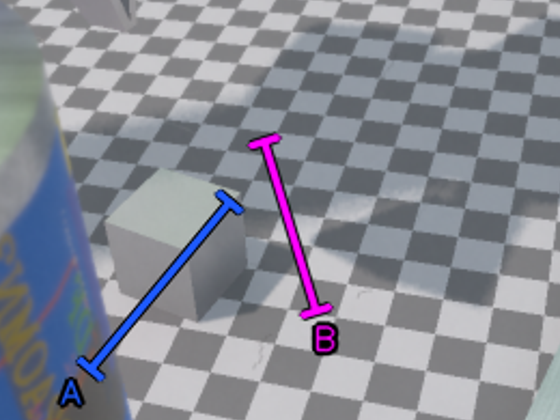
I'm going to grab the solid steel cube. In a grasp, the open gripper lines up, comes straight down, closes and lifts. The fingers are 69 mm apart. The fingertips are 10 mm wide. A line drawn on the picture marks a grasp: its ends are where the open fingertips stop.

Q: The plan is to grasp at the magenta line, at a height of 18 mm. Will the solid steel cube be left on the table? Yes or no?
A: Yes
